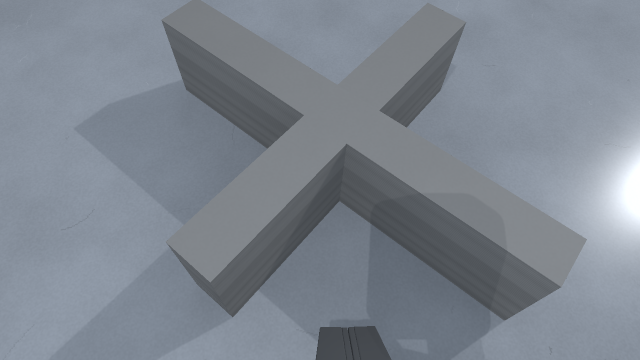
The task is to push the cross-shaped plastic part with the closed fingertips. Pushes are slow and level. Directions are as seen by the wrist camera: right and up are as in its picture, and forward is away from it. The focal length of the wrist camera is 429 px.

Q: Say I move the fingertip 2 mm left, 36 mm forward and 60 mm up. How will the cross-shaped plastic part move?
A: It slides along with almost no turn.

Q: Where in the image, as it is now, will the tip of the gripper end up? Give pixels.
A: (336, 134)

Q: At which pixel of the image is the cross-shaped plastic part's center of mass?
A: (338, 146)
